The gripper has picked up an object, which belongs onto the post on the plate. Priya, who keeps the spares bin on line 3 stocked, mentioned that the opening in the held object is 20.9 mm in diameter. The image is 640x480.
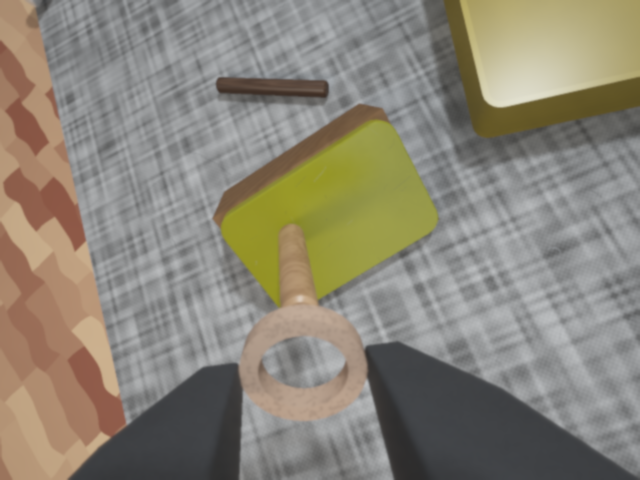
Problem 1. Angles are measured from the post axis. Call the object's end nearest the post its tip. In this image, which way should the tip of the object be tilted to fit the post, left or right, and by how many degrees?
Left, 5 degrees
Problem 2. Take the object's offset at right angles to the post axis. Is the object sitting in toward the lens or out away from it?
out
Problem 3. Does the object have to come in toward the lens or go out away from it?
in
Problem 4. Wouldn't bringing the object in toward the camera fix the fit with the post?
Yes
